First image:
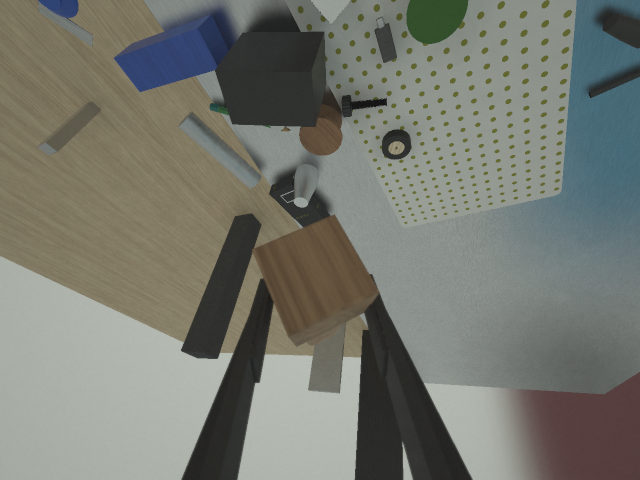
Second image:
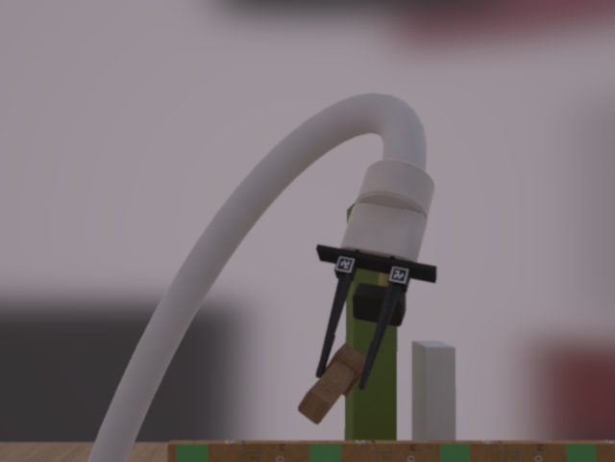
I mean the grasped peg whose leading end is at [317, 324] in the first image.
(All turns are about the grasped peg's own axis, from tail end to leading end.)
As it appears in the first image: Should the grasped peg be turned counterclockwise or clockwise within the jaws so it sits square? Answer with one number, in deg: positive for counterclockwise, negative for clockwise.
-23
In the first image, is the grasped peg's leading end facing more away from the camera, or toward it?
away
